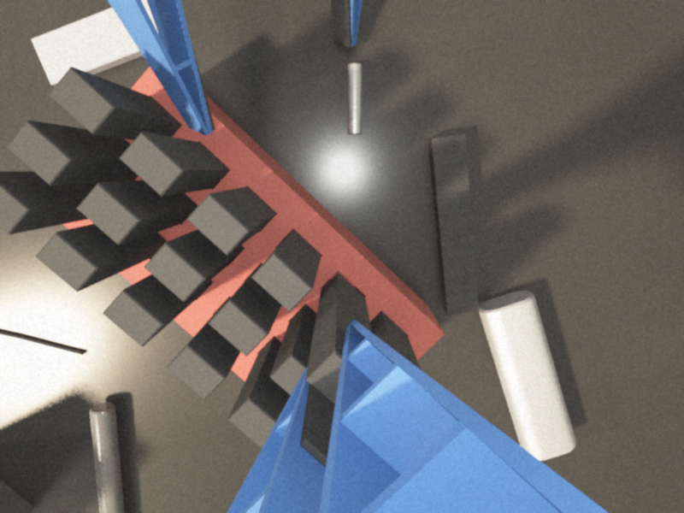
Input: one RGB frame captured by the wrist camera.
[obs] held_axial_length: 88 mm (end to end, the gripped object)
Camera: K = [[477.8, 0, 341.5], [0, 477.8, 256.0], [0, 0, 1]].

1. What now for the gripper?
It's lined up and straight, so push it straight in.
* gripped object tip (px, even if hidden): (343, 293)
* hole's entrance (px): (343, 292)
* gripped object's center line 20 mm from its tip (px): (343, 307)
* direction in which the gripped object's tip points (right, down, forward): [0.00, -0.18, 0.98]
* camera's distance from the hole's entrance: 20.4 cm
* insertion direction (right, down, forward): [0.00, -0.18, 0.98]

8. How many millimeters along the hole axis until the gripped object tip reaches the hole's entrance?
Unclear from nearly end-on: probably 0 to 11 mm. A side view would help.
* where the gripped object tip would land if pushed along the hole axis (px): (343, 292)
